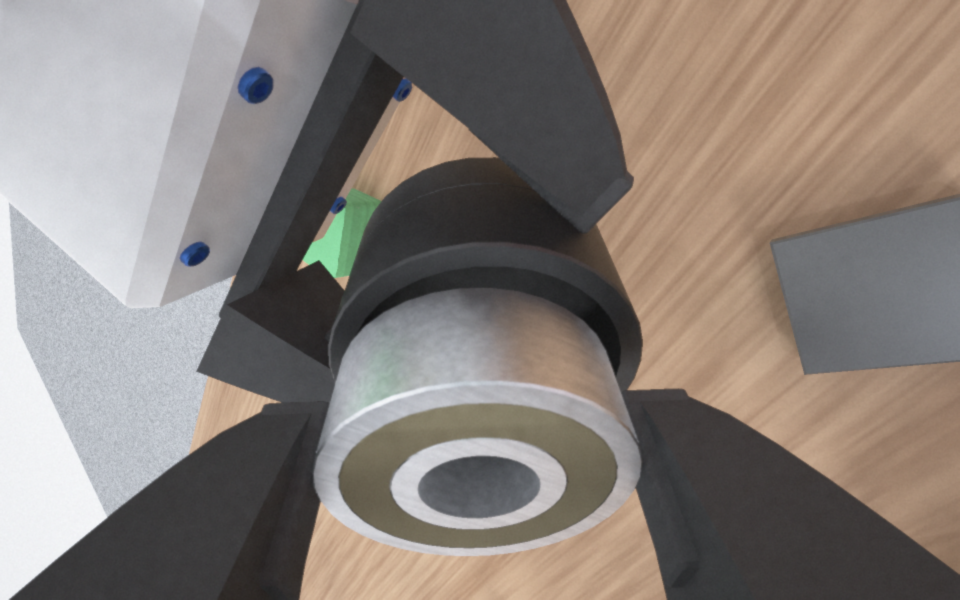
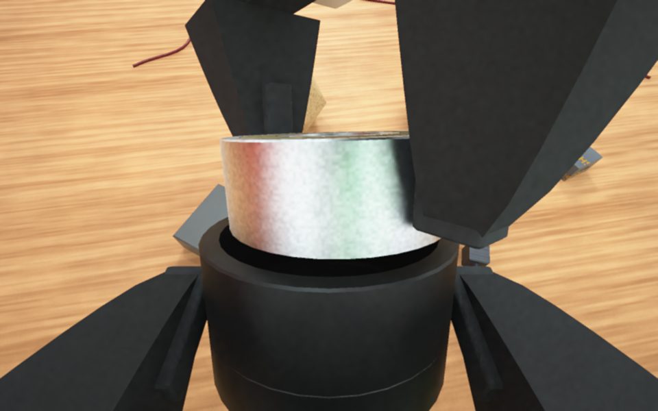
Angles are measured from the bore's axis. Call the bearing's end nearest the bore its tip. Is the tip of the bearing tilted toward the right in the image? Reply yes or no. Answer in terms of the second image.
yes
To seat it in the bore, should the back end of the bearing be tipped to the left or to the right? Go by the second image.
right
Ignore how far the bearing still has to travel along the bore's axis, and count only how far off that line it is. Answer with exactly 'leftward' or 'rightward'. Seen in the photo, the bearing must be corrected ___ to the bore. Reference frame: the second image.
leftward
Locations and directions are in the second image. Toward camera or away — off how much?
0.8 mm toward the camera.
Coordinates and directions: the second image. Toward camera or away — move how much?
0.8 mm away from the camera.
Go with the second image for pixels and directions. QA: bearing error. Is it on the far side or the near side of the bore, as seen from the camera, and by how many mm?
Near side, 0.8 mm
